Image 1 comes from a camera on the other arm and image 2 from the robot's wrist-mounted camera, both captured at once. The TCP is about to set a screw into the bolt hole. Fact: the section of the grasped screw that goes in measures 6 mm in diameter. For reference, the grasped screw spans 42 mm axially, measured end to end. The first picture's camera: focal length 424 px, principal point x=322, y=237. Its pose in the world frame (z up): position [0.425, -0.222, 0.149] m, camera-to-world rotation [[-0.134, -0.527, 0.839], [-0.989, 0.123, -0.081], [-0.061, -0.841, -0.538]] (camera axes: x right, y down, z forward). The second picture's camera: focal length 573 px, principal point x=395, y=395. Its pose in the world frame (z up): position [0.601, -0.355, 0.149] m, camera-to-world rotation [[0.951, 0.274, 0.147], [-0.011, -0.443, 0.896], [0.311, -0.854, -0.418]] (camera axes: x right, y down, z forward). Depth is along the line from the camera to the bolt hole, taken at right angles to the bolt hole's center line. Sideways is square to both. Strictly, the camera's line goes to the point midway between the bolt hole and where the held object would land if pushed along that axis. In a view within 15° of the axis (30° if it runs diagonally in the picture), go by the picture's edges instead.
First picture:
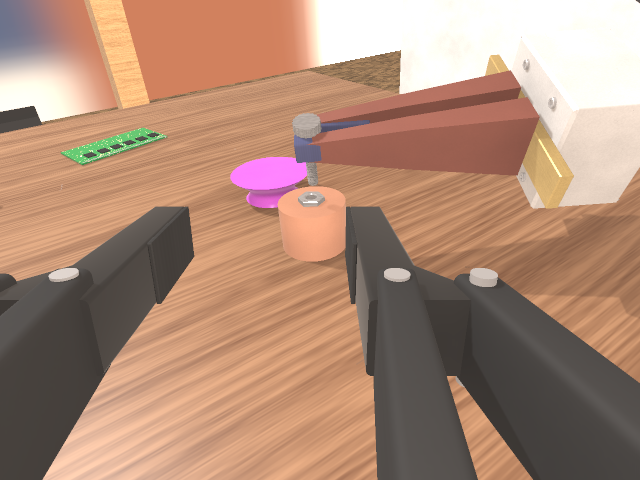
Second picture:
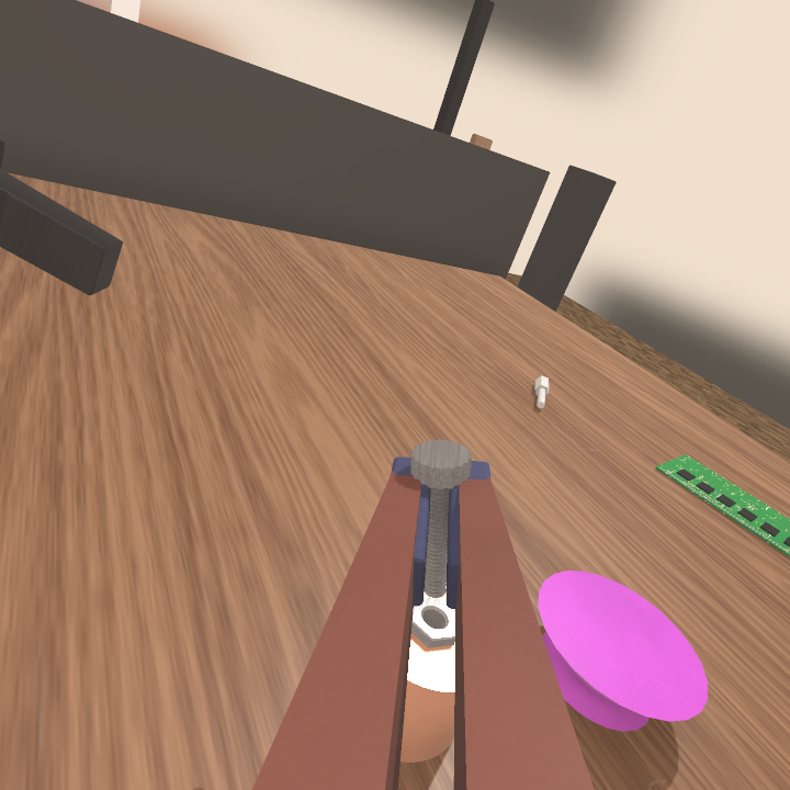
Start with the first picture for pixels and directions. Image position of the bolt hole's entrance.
x=311, y=196
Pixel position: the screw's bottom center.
x=313, y=182
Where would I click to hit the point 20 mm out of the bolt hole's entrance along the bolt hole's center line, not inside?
x=308, y=165
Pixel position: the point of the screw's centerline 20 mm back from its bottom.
x=310, y=155
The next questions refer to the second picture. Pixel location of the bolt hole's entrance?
x=434, y=617
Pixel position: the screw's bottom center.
x=435, y=590
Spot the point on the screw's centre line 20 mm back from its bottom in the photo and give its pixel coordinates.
x=437, y=529
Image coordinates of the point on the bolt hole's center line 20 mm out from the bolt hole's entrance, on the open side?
x=460, y=564
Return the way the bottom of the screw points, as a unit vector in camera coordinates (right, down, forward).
[-0.01, 0.92, 0.40]
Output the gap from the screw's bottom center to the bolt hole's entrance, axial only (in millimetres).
10.8
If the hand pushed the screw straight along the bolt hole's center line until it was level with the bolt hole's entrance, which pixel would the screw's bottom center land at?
x=421, y=618
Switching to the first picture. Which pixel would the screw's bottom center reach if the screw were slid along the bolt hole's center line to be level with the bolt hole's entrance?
x=314, y=199
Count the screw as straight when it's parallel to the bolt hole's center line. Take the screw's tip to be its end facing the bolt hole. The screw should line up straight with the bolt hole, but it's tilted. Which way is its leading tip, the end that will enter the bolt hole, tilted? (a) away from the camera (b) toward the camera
a
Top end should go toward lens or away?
away
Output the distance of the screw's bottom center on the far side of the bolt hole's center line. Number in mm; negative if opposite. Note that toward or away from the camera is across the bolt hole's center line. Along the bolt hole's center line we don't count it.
-3.9
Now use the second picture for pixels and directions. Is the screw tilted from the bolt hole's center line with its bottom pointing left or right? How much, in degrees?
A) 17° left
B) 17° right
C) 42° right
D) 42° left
B
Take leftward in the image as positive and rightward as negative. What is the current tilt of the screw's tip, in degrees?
-17°
